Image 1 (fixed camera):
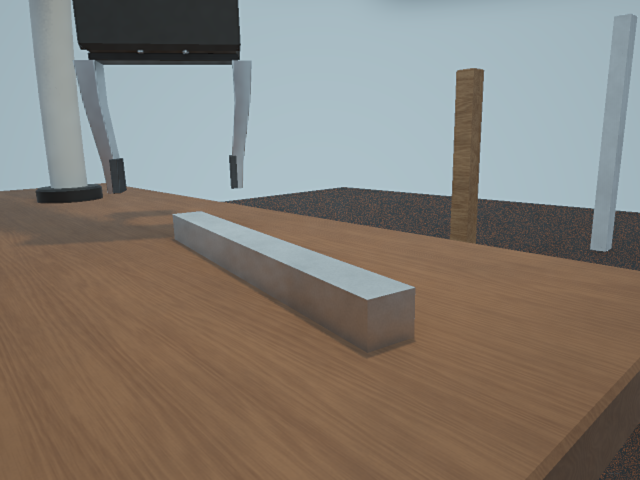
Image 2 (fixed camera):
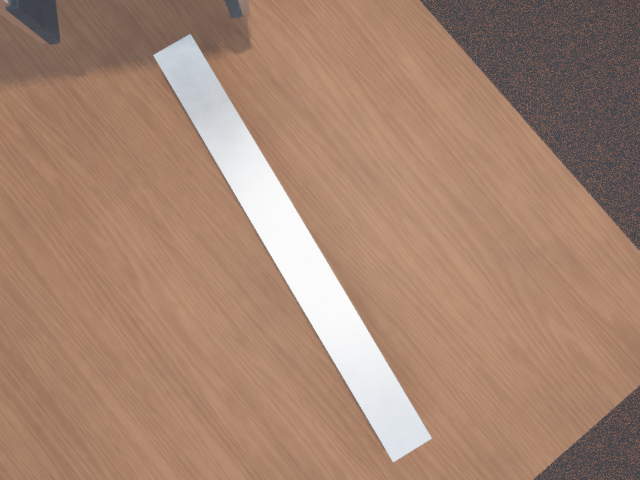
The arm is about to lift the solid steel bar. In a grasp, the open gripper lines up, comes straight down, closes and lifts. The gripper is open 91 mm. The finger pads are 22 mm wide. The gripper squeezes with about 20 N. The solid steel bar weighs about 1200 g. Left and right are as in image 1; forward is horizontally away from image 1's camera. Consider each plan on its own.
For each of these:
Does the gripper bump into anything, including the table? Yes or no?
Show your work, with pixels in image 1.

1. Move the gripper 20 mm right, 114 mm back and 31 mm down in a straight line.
Path of the gripper's tip: [178, 189] to [161, 255]
Height above the table: 42 mm to 10 mm
After 76 mm, a finger hits the solid steel bar at [239, 225].
Answer: Yes

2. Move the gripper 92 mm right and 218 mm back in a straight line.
Path of the gripper's tip: [178, 189] to [241, 240]
Height above the table: 42 mm to 42 mm
Nothing is in the way.
Answer: No

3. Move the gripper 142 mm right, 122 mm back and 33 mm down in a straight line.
Path of the gripper's tip: [178, 189] to [348, 256]
Height above the table: 42 mm to 8 mm
After 112 mm, a finger hits the solid steel bar at [202, 224].
Answer: Yes
